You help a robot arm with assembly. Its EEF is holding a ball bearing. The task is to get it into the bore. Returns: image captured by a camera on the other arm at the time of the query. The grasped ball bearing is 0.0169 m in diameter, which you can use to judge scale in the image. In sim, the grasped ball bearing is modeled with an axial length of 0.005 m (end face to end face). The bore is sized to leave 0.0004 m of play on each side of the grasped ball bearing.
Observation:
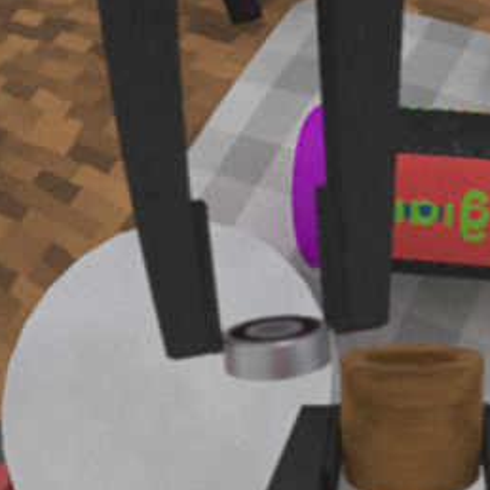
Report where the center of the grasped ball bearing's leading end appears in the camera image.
(277, 361)

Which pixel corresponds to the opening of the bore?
(411, 355)

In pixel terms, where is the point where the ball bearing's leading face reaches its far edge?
(282, 345)

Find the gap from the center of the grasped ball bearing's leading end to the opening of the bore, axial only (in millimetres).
3 mm

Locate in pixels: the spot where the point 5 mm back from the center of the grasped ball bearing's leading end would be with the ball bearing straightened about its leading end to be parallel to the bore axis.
(276, 330)

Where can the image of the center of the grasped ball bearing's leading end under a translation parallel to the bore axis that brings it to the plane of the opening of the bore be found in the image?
(278, 382)

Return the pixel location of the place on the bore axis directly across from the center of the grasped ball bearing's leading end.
(411, 337)

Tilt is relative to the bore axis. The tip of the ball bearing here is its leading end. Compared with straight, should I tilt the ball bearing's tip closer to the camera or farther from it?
Closer to the camera.

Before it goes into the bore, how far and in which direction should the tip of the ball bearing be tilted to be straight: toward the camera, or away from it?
8° toward the camera

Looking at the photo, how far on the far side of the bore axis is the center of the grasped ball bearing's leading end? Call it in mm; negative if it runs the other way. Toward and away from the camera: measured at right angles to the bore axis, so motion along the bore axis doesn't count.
-19

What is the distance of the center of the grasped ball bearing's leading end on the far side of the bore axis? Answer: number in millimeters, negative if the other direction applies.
-19
